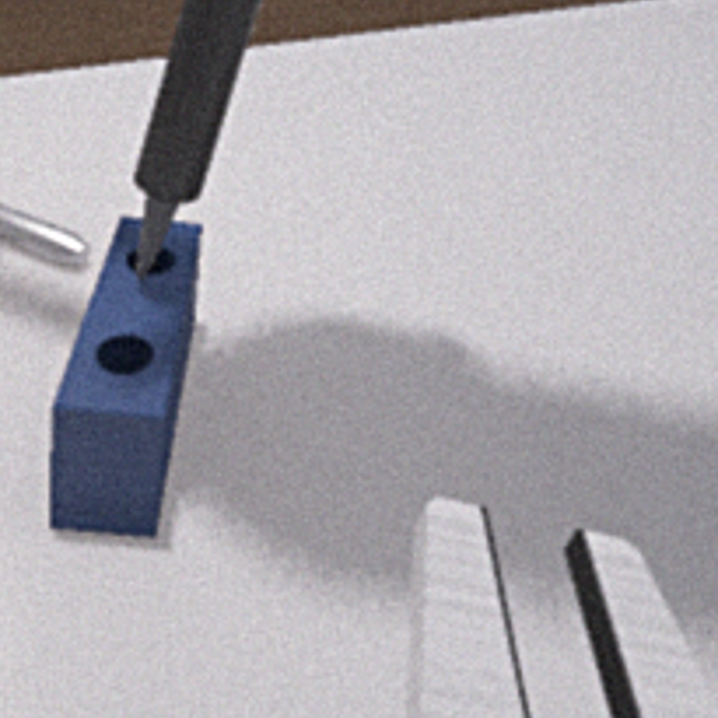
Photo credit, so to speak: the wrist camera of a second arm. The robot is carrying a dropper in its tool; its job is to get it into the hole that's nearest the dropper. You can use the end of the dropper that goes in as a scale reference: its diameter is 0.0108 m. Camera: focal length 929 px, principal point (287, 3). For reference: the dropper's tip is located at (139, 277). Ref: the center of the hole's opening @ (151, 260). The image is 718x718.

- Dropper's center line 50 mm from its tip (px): (191, 103)
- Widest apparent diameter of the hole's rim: 51 px
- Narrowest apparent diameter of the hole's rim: 30 px
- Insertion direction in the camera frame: [-0.10, 0.94, 0.32]
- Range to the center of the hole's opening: 27.0 cm
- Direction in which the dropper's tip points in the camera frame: [-0.29, 0.94, 0.18]
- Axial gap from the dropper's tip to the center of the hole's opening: 2.6 mm
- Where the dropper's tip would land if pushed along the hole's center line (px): (139, 285)
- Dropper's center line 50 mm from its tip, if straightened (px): (149, 106)

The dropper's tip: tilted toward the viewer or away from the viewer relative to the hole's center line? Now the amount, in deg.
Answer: Toward, 6.6°

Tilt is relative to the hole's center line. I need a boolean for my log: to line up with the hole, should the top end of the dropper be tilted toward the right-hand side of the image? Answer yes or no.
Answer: no

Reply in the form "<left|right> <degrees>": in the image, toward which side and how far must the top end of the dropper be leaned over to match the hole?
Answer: left 12.4

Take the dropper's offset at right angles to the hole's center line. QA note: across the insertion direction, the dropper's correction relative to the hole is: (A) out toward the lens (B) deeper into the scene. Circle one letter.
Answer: B

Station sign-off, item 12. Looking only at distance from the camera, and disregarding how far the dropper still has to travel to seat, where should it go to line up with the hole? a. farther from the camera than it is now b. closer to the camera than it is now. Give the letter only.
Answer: a
